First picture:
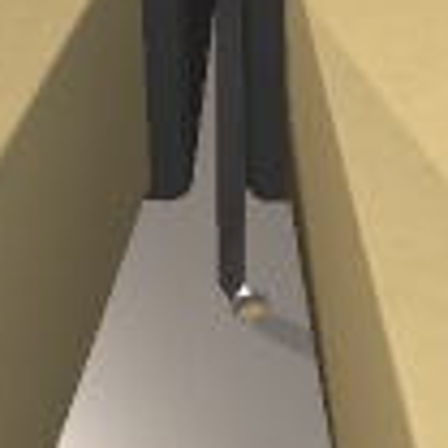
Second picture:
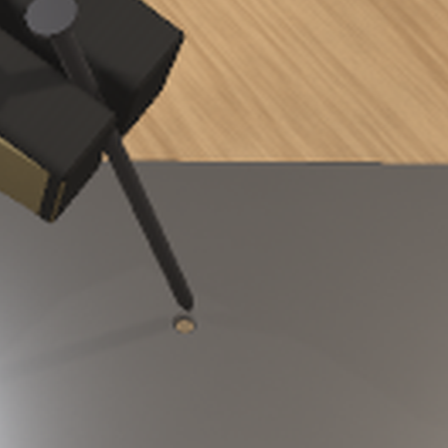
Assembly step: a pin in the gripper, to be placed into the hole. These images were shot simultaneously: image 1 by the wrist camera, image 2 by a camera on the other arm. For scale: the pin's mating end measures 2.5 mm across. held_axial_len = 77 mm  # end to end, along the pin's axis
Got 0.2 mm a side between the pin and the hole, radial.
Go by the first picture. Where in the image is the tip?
(230, 298)
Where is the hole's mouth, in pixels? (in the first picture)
(249, 303)
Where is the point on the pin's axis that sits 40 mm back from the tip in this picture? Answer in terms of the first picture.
(232, 42)
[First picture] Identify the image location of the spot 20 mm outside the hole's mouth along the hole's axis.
(212, 171)
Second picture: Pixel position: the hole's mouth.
(184, 322)
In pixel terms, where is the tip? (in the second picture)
(190, 311)
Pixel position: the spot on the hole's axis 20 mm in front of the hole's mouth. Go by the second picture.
(185, 254)
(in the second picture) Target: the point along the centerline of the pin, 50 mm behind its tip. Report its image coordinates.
(111, 141)
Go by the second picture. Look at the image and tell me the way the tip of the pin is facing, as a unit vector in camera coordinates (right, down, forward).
[0.16, 0.47, 0.87]
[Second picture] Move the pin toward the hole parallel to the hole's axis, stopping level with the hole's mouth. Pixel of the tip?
(190, 315)
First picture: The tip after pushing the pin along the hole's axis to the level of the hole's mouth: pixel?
(232, 305)
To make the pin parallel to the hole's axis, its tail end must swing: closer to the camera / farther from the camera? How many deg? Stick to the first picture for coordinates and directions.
Farther, 9°
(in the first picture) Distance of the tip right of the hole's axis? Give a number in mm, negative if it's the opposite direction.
-1.5
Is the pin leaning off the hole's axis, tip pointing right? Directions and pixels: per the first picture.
No
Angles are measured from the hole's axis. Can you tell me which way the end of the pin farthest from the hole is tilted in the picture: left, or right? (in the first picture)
Right
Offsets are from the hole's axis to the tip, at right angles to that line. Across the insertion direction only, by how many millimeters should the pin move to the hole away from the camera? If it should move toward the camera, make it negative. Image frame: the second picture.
-1.3 mm
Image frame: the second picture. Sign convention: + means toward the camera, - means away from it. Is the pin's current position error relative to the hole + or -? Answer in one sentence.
The error is -.
